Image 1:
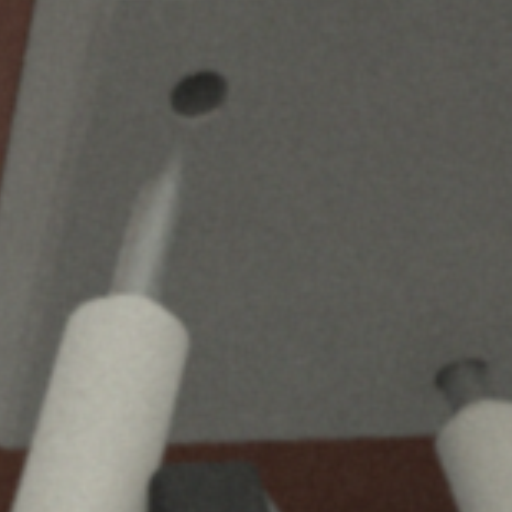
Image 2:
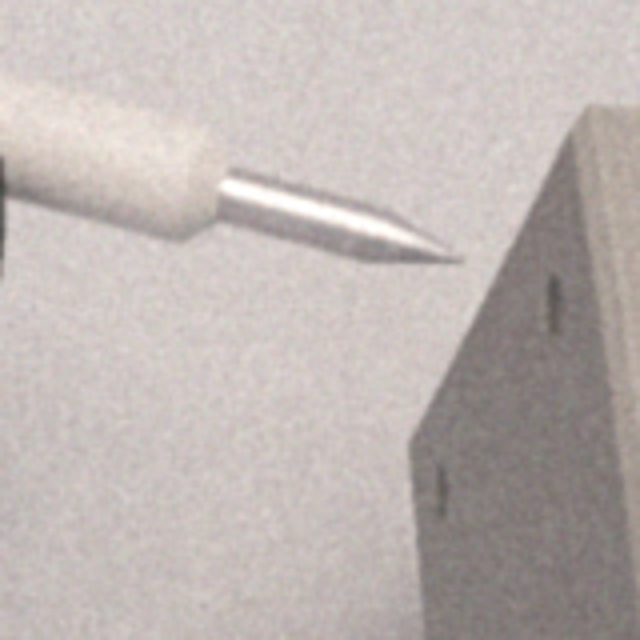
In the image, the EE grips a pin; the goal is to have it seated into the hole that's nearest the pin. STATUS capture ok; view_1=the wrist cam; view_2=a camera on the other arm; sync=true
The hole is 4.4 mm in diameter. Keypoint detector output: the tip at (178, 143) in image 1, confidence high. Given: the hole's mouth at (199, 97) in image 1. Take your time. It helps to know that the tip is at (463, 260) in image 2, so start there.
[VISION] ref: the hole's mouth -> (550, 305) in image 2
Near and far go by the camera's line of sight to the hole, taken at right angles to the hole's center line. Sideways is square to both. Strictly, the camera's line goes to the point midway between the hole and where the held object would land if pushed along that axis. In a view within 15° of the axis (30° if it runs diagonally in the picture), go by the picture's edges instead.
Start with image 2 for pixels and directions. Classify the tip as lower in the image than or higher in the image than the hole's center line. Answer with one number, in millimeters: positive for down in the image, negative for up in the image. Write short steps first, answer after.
Tip at (463, 260), hole at (550, 305)
Gap along the axis ≈ 5.9 mm
Pushed straight in, it lands at (547, 262)
Its miss has a component of 42.4 px up in the image
Scale that way ≈ 15.0 px/mm
Offset = 42.4 / 15.0 = 2.8 mm
=> -2.8
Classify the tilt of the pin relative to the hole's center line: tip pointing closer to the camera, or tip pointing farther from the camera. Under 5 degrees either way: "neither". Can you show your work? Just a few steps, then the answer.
If it were straight, the pin would be seen about 75° from end-on
It's seen about 91° from end-on
Its tail end leans 91 - 75 = 16° farther from the camera, so its tip points closer to the camera
=> Closer
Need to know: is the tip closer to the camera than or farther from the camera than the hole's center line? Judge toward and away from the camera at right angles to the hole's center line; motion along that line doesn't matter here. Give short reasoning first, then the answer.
Image 2: tip at (463, 260), hole at (550, 305)
Image 1: tip at (178, 143), hole at (199, 97)
Let g be the gap along the axis, d the offset away from image 2's camera, and s the offset downward in image 2
s ≈ -2.8 mm
In image 2 it looks 5.9 mm out along the axis: 0.96 g + 0.29 d = 5.9
In image 1 it looks -2.4 mm across the axis (right is positive): -0.82 d + 0.57 s = -2.4
Solving: g = 5.8 mm, d = 1.0 mm
=> Farther
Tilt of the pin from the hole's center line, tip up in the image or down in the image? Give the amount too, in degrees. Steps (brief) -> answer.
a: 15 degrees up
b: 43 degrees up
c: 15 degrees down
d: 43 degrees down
Tip at (463, 260)
30 mm back along its center line: (39, 144)
If it were straight, that would be at (13, 254)
The difference has a component of 114.0 px up in the image
At about 14.91 px/mm, that's 114.0 / 14.91 = 7.6 mm
Its tail end leans asin(7.6 / 30) = 15° that way, so its tip points down in the image
=> c
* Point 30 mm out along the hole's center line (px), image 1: (292, 391)
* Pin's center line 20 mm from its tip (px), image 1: (122, 352)
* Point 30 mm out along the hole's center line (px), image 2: (104, 298)
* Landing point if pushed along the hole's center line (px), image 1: (163, 92)
